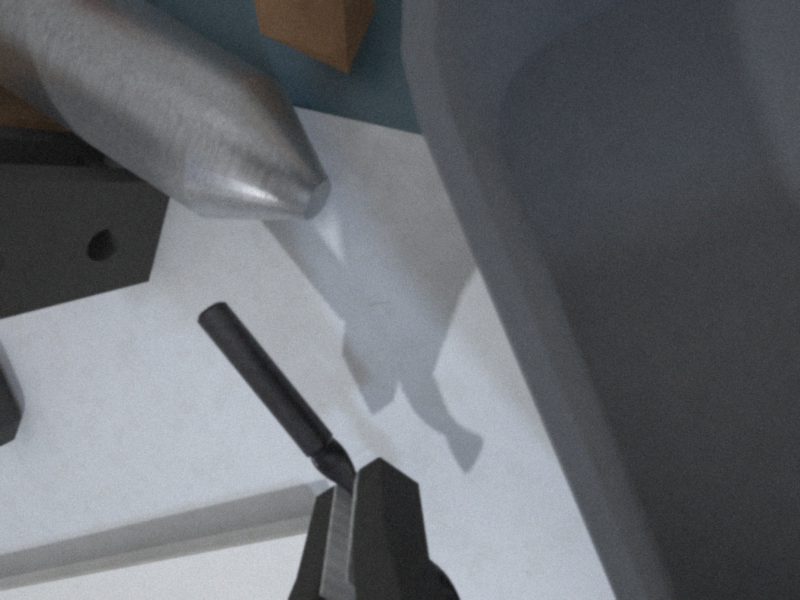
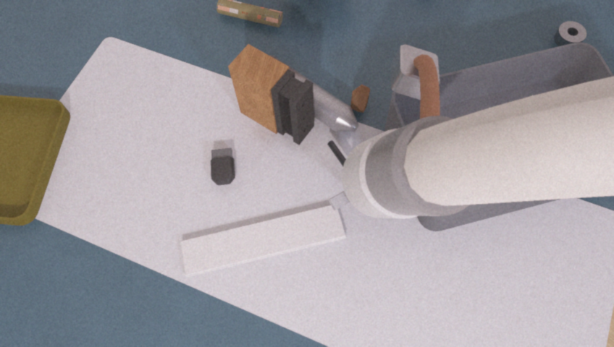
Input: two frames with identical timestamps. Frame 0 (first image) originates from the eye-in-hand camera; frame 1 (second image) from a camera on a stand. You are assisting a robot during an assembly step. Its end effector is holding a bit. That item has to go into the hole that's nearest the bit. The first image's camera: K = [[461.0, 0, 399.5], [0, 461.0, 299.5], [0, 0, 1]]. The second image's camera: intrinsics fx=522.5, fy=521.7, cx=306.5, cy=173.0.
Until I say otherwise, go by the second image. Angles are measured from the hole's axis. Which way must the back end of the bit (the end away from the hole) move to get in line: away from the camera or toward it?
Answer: Away from the camera
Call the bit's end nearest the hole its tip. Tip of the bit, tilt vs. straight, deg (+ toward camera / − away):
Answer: -11°
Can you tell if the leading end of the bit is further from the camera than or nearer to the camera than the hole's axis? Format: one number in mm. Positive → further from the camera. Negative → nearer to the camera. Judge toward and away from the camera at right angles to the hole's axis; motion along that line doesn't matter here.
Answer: -1
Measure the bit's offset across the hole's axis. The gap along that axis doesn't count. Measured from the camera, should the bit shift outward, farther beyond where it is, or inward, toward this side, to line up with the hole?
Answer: Outward
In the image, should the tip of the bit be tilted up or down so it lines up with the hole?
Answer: down
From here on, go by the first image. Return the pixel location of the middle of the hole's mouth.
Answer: (103, 245)
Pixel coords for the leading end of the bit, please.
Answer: (209, 309)
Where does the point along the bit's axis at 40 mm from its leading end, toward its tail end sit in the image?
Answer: (330, 457)
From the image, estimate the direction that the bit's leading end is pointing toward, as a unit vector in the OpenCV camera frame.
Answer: [-0.63, -0.78, -0.01]
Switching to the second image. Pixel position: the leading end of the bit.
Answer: (329, 142)
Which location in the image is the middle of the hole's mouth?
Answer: (305, 128)
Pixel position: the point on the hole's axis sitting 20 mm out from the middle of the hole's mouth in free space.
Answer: (322, 138)
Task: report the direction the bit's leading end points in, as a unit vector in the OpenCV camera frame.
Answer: [-0.51, -0.77, 0.37]
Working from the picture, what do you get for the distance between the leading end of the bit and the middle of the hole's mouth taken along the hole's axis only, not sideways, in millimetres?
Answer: 29 mm
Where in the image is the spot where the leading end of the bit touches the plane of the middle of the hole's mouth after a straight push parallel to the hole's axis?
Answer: (305, 128)
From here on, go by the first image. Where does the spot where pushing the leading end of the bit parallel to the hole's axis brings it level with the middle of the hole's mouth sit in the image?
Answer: (99, 246)
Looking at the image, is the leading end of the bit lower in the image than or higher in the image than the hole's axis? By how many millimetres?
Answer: Lower, 1 mm
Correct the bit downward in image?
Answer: No
